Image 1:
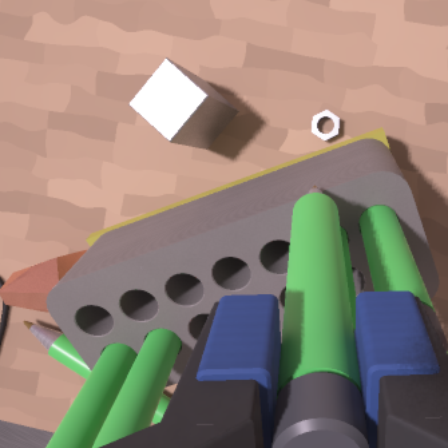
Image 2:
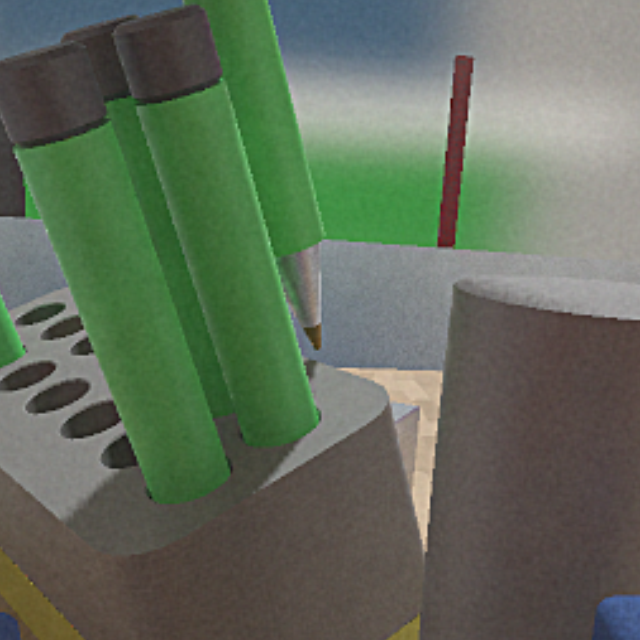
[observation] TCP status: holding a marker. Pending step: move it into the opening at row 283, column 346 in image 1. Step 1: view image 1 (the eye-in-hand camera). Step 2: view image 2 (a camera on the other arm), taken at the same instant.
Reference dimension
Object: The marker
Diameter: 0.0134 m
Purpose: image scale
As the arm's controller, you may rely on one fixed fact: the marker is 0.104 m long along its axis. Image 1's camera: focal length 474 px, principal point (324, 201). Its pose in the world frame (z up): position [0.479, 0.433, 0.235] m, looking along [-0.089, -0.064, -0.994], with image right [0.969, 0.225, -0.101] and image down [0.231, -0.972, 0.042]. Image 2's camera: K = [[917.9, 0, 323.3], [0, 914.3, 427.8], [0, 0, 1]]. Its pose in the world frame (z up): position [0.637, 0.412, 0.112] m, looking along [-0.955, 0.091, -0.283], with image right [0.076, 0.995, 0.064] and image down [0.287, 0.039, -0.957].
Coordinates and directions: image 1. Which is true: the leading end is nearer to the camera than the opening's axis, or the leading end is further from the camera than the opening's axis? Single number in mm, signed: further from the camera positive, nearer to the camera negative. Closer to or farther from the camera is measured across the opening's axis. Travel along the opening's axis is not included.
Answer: -39.5

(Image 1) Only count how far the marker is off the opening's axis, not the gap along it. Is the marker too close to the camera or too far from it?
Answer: Too close

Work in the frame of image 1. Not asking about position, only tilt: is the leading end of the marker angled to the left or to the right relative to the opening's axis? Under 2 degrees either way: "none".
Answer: none
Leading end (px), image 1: (314, 187)
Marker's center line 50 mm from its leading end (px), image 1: (316, 261)
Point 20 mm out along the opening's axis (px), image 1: (350, 316)
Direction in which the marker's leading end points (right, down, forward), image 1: [-0.03, -0.38, 0.92]
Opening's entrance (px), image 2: (137, 445)
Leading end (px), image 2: (317, 348)
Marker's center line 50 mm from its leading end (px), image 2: (248, 87)
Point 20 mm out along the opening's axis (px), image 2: (98, 346)
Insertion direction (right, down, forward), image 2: [0.23, 0.85, 0.48]
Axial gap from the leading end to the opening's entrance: 1.0 mm
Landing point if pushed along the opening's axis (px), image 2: (319, 353)
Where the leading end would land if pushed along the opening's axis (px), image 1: (314, 186)

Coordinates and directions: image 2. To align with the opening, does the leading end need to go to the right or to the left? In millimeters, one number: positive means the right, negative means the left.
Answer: -37.6

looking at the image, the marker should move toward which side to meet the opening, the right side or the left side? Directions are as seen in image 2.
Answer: the left side
